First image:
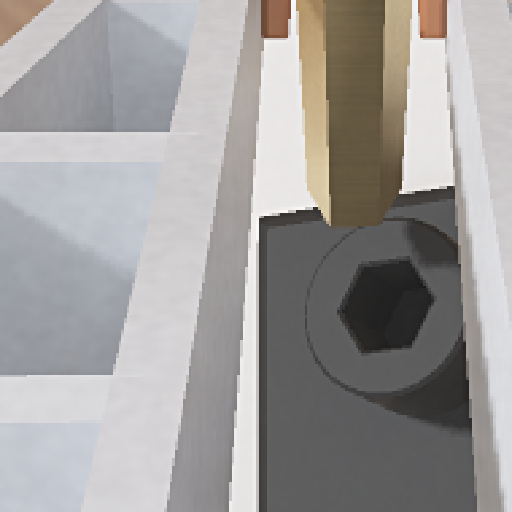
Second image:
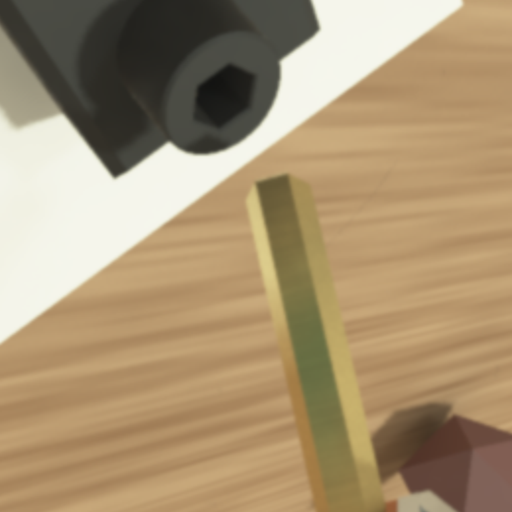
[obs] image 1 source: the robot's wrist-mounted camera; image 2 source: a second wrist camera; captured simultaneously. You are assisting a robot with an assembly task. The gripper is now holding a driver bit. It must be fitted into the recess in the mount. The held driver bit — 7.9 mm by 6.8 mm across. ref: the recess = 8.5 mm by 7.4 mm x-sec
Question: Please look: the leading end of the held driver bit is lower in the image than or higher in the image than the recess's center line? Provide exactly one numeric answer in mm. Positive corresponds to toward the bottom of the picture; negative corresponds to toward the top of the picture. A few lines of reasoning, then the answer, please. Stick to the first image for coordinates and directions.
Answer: Tip at (354, 191), recess at (385, 305)
Gap along the axis ≈ 7.5 mm
Pushed straight in, it lands at (389, 214)
Its miss has a component of 90.3 px toward the top of the picture
Scale that way ≈ 11.33 px/mm
Offset = 90.3 / 11.33 = 8.0 mm
Answer: -8.0

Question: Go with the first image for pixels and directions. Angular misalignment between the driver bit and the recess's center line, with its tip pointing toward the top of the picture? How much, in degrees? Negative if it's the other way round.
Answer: -6

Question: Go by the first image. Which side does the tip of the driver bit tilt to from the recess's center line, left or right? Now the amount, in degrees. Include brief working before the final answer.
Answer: Tip at (354, 191)
30 mm back along its center line: (354, 20)
If it were straight, that would be at (178, 72)
The difference has a component of 157.7 px right
At about 13.14 px/mm, that's 157.7 / 13.14 = 12.0 mm
Its back end leans asin(12.0 / 30) = 24° that way, so its tip points left
Answer: 24 degrees left
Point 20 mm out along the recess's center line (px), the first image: (282, 246)
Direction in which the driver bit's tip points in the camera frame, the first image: [-0.08, 0.48, 0.87]
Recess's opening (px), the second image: (224, 98)
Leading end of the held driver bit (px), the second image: (277, 188)
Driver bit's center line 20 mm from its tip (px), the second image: (313, 346)
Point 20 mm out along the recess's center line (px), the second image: (326, 221)
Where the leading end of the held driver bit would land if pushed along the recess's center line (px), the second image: (241, 145)

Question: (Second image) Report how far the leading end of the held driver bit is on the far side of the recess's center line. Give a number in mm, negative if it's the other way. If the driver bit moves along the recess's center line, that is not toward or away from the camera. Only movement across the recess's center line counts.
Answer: 7.7

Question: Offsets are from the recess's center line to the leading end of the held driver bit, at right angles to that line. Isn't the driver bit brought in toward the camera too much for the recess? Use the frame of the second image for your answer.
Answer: No
